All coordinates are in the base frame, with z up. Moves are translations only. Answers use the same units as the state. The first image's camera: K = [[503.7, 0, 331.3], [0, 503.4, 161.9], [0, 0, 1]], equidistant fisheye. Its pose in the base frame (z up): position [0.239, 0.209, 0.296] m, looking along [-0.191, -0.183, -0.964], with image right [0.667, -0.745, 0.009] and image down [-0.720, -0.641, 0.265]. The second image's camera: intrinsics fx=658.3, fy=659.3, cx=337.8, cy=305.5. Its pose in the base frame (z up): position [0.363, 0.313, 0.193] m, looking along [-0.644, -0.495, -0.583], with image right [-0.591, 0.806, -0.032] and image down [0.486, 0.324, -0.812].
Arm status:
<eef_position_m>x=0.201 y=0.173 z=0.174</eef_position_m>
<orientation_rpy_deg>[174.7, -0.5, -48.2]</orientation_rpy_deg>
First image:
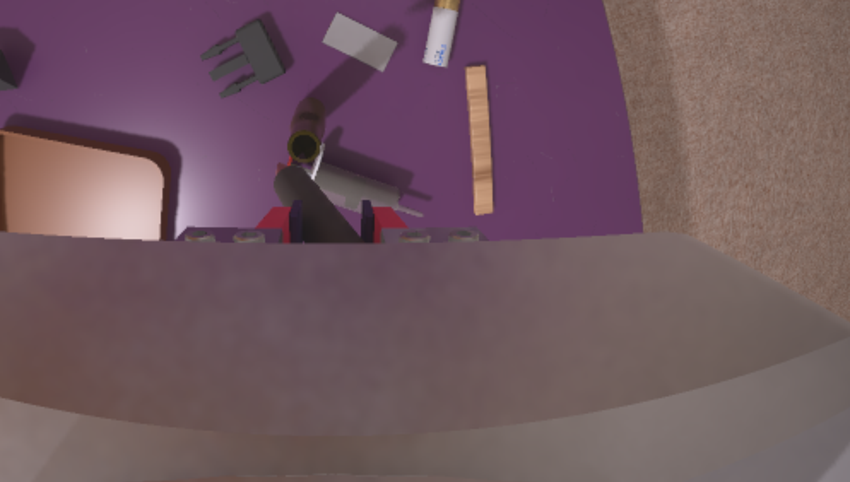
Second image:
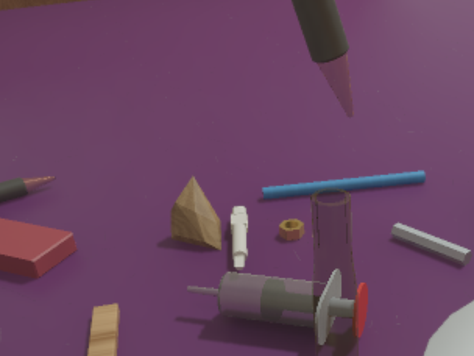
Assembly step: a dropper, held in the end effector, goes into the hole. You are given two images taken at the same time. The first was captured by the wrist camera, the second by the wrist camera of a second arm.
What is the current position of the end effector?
x=0.201 y=0.173 z=0.174
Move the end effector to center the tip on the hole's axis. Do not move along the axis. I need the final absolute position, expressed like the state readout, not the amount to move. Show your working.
Now at x=0.201 y=0.173 z=0.174
Move by x=0.005 y=-0.006 z=0.000
x: 0.201 + 0.005 = 0.206
y: 0.173 - 0.006 = 0.167
z: 0.174 + 0.000 = 0.174
So: x=0.206 y=0.167 z=0.174
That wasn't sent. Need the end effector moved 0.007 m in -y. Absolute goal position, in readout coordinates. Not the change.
x=0.201 y=0.166 z=0.174
